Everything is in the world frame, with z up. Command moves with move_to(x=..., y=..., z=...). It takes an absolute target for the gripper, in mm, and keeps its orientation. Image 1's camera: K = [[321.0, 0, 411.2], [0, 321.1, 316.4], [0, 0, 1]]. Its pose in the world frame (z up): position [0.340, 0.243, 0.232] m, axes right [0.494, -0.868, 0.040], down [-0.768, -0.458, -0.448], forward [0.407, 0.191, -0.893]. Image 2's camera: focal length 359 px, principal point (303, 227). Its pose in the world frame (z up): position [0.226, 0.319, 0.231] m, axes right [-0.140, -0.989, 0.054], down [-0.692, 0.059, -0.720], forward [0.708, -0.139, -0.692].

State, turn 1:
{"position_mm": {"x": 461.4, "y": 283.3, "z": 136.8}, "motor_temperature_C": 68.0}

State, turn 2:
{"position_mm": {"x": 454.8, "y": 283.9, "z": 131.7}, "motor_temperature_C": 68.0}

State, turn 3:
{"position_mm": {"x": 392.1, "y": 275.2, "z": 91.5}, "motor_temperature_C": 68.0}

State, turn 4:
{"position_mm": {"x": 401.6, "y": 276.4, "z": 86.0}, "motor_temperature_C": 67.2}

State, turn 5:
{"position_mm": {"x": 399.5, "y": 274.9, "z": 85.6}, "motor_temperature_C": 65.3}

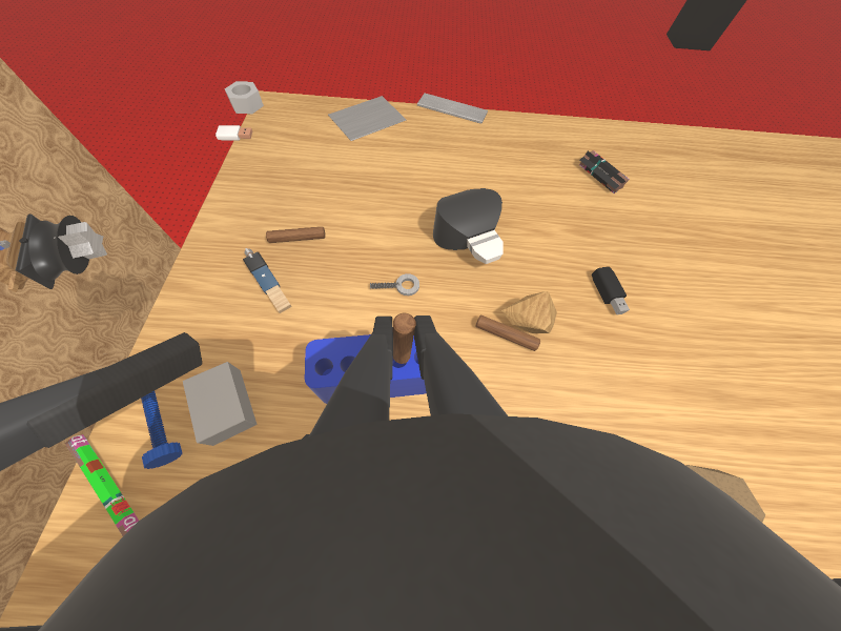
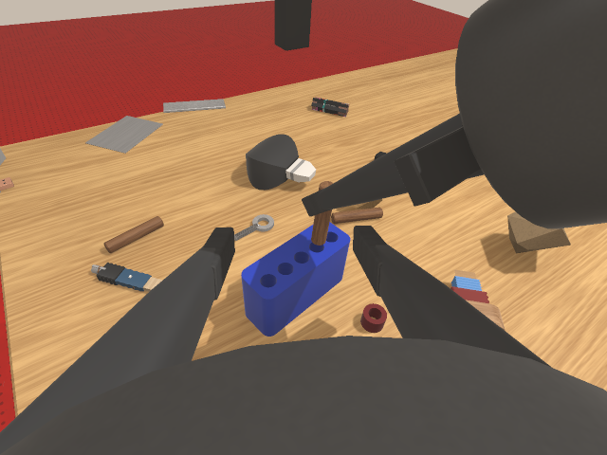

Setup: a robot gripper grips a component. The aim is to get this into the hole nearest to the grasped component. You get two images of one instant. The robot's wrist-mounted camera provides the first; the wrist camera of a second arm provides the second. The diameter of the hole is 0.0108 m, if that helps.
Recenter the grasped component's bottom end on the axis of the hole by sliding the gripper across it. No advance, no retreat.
move_to(x=398.0, y=276.0, z=85.6)
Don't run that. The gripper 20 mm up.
move_to(x=399.5, y=274.9, z=105.6)
